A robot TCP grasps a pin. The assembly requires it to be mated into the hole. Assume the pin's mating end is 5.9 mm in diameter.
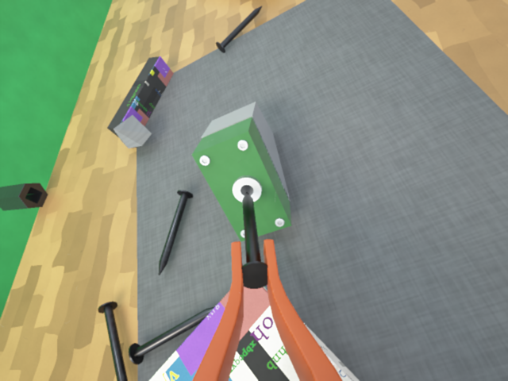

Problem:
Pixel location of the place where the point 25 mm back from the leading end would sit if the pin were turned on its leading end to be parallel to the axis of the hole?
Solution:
x=242, y=217

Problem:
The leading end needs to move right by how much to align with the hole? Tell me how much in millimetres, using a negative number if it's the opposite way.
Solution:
0

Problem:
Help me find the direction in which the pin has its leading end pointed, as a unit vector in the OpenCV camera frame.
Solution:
[-0.07, -0.48, 0.88]

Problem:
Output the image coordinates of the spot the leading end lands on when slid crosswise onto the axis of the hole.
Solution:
x=246, y=192

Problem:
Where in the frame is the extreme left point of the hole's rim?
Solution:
x=240, y=189

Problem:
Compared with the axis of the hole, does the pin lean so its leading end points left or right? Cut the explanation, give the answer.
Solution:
Left

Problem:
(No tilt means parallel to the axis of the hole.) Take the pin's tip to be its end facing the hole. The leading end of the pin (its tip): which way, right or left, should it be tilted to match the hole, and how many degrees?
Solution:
Right, 7°

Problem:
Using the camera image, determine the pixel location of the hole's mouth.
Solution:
x=246, y=190

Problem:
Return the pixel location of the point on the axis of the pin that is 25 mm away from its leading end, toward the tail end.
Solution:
x=249, y=217

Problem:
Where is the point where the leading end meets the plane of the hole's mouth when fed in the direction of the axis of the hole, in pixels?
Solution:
x=247, y=191

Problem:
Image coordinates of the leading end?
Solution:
x=246, y=192
